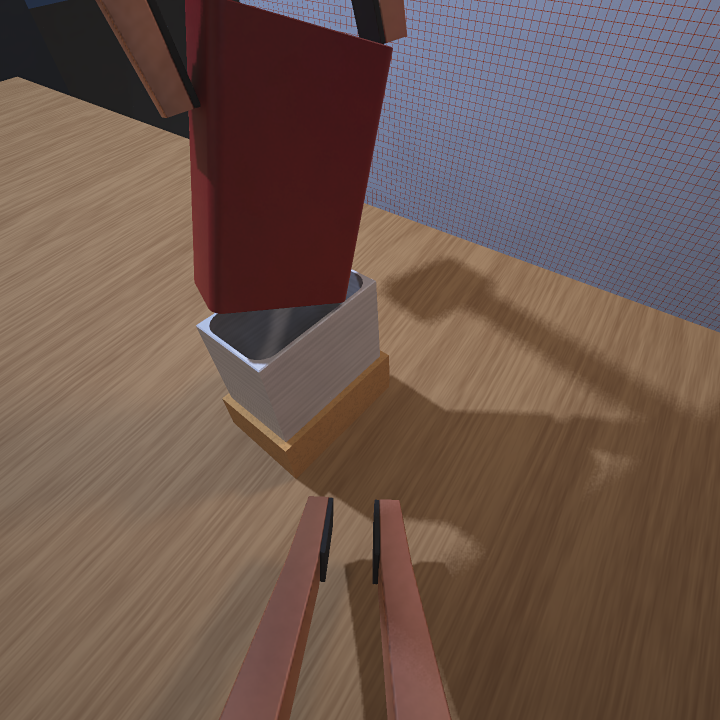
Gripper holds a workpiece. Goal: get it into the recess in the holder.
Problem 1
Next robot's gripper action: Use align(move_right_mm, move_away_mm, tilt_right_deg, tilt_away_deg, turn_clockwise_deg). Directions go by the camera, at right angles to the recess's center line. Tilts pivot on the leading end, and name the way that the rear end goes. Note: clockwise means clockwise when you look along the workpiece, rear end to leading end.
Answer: align(4.3, 3.0, -18, -9, -19)
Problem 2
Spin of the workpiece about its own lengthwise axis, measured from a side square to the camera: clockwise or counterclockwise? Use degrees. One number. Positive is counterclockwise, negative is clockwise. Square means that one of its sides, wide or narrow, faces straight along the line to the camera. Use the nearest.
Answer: +23
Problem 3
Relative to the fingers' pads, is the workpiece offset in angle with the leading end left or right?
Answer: Left
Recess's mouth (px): [288, 301]
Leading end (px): [272, 290]
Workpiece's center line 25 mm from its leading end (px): [278, 216]
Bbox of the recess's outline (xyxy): [209, 256, 362, 359]
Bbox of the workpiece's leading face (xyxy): [191, 272, 349, 315]
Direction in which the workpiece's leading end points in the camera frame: [-0.20, 0.81, 0.55]
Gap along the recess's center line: 8 mm
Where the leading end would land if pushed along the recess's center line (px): [278, 309]
